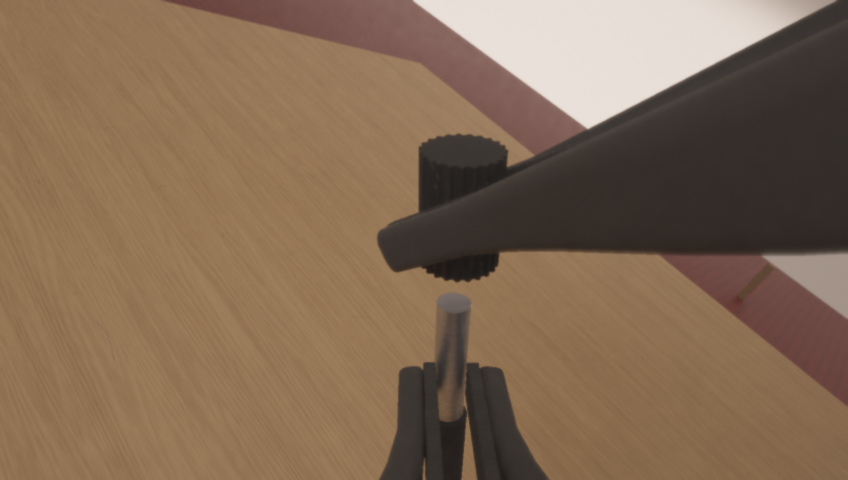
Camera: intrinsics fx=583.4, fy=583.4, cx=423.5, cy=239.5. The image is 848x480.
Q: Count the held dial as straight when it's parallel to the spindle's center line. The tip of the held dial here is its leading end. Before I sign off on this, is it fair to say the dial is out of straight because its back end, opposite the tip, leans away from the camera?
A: No
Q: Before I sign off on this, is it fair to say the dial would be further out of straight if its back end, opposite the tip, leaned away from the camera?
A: No
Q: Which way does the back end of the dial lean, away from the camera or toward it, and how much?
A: Toward the camera, 2 degrees.
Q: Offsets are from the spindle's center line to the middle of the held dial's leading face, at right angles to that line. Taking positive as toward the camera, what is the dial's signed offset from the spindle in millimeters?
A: -2.1 mm
